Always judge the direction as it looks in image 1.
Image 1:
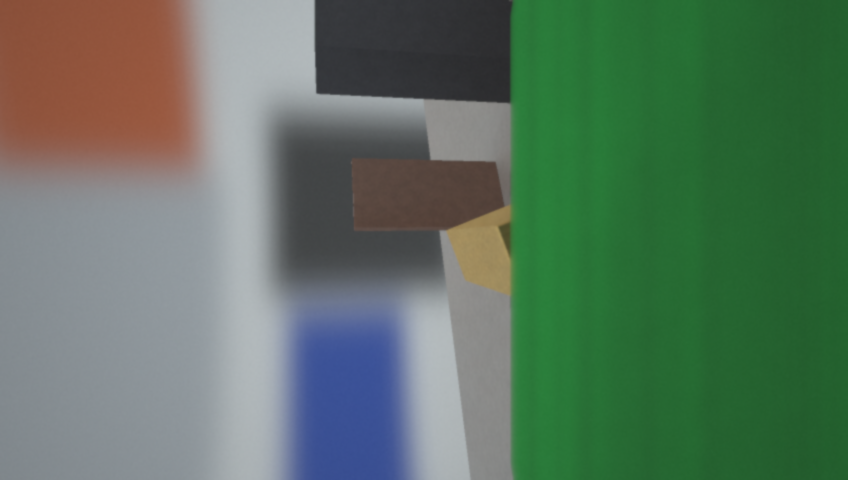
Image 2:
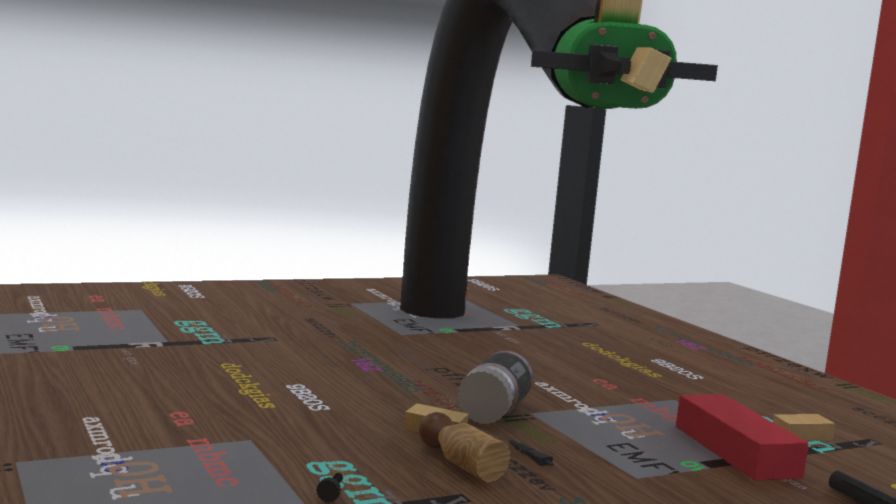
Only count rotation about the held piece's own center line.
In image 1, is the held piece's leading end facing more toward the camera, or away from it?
away
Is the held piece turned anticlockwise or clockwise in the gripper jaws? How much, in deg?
anticlockwise, 22 degrees
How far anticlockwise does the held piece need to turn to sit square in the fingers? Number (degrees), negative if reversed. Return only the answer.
-22
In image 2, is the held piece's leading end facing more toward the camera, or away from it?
toward
